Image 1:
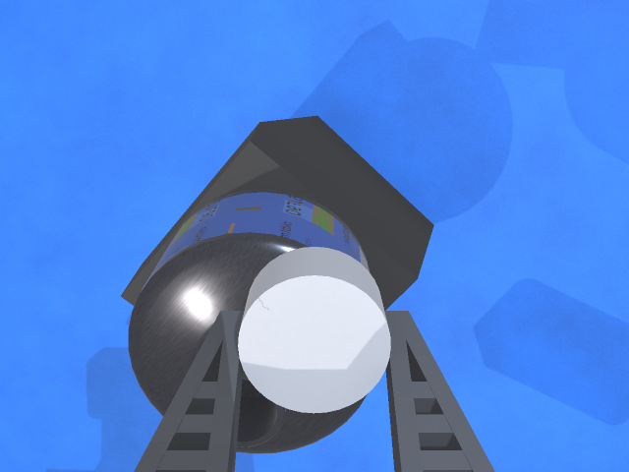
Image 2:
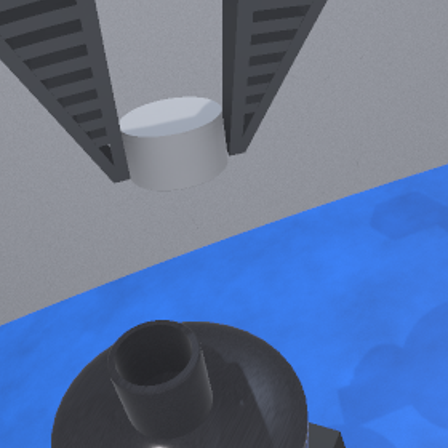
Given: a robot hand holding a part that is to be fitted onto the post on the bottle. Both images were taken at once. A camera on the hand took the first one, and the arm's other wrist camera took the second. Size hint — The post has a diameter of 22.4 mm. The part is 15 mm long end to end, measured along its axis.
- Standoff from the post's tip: 22.4 mm
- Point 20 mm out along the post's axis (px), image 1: x=227, y=468
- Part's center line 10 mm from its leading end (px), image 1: x=314, y=334
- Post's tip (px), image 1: x=239, y=411
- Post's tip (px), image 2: x=153, y=354
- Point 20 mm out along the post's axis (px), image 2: x=132, y=291
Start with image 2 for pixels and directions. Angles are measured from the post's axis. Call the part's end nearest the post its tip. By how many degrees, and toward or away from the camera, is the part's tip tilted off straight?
4 degrees, toward the camera.
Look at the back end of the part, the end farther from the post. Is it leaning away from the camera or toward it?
Away
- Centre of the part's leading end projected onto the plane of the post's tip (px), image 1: x=317, y=262
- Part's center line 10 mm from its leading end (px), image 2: x=172, y=132
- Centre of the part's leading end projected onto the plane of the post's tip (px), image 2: x=192, y=233
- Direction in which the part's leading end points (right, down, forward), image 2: [0.12, 0.72, 0.69]
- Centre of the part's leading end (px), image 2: x=178, y=167
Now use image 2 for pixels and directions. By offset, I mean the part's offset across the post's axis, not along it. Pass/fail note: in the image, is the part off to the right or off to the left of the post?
Off to the right
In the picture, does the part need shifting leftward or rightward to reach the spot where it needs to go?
It needs shifting leftward.
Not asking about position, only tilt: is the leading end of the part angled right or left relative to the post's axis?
Left
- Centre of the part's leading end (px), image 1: x=314, y=310
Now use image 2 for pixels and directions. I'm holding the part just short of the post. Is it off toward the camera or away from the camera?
It's off away from the camera.
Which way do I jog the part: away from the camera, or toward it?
toward
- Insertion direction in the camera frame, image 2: [0.14, 0.66, 0.74]
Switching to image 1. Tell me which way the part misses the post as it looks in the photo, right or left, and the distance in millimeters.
Right, 12.3 millimeters
